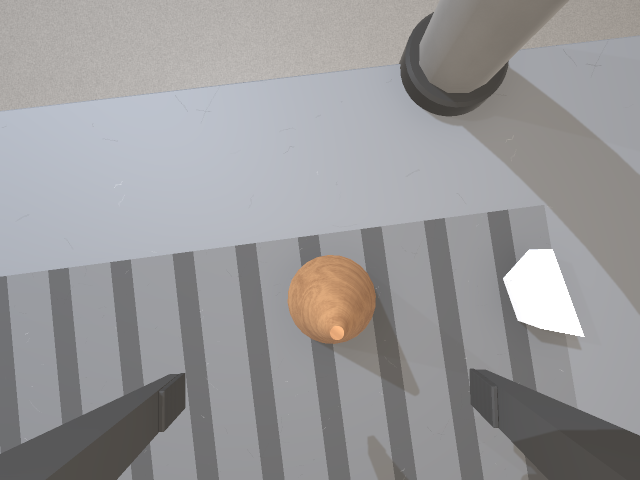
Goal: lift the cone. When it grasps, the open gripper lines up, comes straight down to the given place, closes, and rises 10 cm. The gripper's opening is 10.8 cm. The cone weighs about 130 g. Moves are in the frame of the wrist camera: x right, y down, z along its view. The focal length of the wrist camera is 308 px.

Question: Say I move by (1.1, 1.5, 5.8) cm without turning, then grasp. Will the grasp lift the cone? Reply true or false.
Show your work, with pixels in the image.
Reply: Open fingertips: (248, 366) and (438, 363)
Their height above the table: 10.2 cm
Way in: clear.
Between the pads: nothing. They close 0.7 cm to the side of it.
Answer: false
